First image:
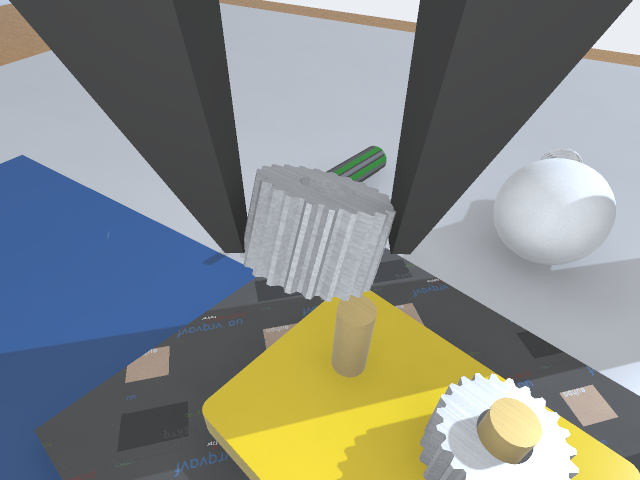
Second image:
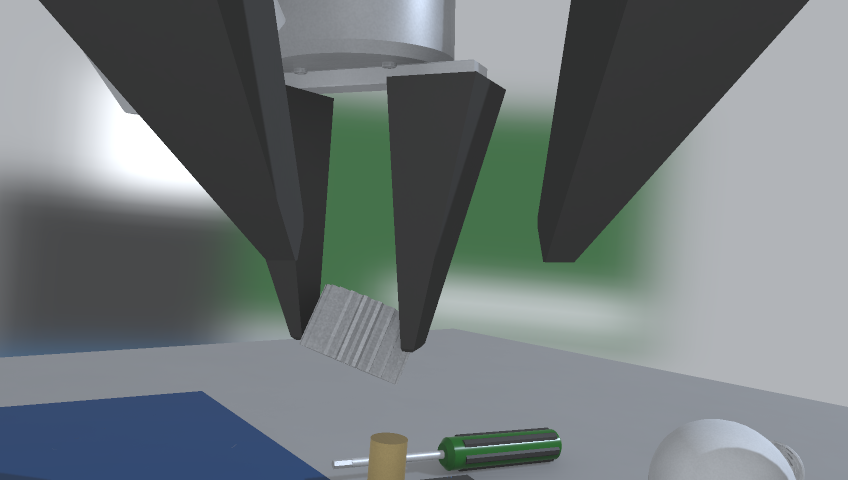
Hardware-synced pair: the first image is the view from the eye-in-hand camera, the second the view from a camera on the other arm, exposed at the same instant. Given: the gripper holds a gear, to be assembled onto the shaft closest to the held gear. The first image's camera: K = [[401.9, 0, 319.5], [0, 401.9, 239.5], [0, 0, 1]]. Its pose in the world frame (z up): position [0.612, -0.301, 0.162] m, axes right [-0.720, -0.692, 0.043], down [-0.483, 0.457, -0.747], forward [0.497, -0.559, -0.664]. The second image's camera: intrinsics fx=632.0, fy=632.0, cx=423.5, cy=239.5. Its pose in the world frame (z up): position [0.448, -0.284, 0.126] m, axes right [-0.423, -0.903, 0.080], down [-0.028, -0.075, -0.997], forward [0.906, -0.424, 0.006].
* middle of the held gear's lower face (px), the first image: (307, 263)
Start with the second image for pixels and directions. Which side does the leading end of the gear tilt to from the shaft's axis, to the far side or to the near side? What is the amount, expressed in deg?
12 degrees to the near side
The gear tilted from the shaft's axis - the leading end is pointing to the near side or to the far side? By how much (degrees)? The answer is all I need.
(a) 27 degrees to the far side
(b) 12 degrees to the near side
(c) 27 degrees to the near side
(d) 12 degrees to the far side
b
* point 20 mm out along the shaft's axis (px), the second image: (393, 383)
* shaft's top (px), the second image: (389, 438)
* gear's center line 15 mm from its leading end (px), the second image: (364, 326)
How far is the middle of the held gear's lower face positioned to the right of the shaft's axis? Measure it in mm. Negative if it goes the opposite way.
-17
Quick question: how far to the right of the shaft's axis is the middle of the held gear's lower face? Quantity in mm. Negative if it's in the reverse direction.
-17
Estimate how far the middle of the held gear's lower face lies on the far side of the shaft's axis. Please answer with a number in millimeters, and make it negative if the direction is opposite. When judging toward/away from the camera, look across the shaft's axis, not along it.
+4
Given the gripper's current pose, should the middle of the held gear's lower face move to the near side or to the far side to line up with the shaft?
near side
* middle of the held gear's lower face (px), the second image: (347, 364)
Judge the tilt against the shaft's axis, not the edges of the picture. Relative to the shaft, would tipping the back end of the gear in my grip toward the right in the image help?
No
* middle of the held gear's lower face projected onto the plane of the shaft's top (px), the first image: (306, 316)
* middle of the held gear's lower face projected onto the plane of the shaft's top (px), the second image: (342, 432)
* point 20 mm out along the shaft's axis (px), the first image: (363, 268)
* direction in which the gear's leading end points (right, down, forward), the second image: [-0.38, 0.90, -0.23]
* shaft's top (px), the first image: (357, 309)
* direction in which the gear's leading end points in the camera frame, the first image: [-0.24, 0.90, 0.37]
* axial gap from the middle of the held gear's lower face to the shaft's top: 25 mm
